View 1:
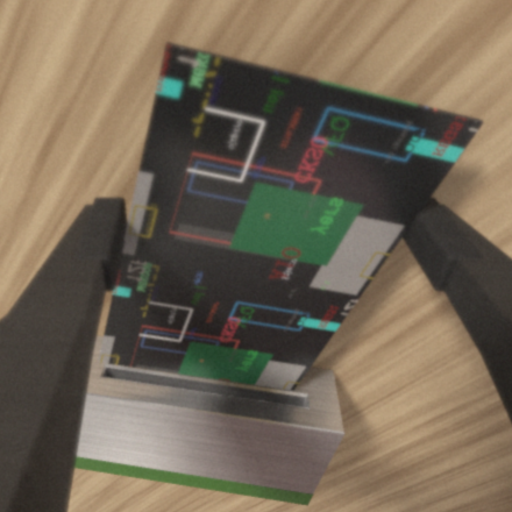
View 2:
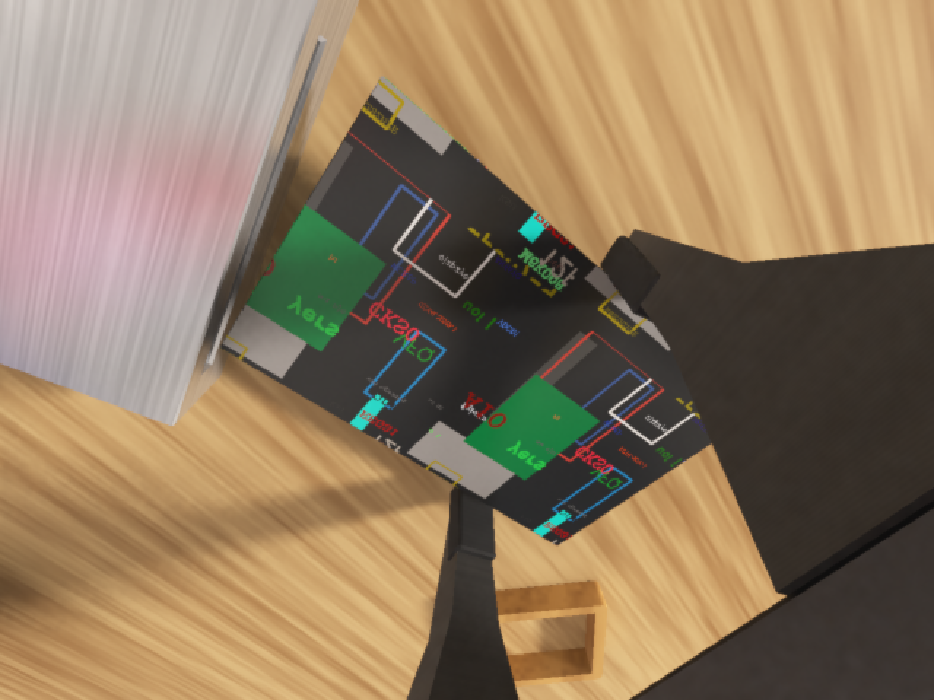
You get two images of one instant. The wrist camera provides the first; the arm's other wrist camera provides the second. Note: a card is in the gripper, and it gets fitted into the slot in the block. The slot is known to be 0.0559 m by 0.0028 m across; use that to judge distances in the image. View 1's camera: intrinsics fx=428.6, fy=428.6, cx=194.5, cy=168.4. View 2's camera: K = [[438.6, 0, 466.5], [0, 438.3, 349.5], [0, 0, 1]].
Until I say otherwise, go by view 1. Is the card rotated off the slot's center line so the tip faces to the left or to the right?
left
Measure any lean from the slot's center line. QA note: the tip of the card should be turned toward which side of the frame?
Right
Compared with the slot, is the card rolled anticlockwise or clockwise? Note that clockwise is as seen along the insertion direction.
anticlockwise
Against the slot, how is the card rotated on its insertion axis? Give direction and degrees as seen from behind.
Anticlockwise 6.1°
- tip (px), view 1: (198, 375)
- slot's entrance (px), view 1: (204, 385)
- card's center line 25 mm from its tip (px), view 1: (225, 318)
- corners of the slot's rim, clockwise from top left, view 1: (105, 366), (306, 396), (307, 406), (102, 375)
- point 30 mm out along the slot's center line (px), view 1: (216, 313)
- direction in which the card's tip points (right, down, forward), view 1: [-0.24, 0.80, 0.55]
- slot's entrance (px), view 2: (256, 229)
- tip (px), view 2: (288, 232)
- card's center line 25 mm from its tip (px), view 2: (417, 323)
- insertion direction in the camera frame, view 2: [-0.87, -0.42, -0.25]
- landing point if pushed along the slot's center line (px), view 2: (259, 218)
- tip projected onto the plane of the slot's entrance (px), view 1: (197, 385)
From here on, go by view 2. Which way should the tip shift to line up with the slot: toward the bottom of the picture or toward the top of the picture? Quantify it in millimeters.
1.7 mm down
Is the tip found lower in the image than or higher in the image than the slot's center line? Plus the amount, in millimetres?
1.7 mm higher
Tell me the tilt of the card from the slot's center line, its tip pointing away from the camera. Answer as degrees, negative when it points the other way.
-2.7
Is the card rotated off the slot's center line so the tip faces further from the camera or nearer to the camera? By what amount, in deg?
2.7° nearer
